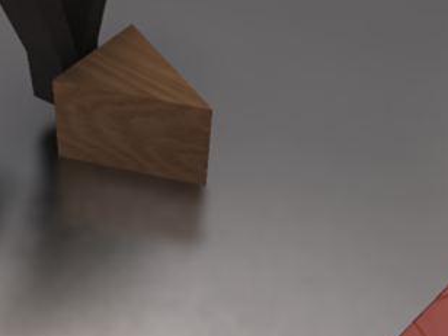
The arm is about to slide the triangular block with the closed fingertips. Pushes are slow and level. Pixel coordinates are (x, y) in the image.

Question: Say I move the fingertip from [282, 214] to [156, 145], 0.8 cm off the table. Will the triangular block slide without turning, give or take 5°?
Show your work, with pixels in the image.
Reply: In the image, it goes mostly left.
The center of mass is at [131, 108]. Projected to the push's height, it's at [131, 131].
The push's line passes through the center of mass.
Pushing left, through the center of mass, slides it with almost no turn.
Answer: Yes.
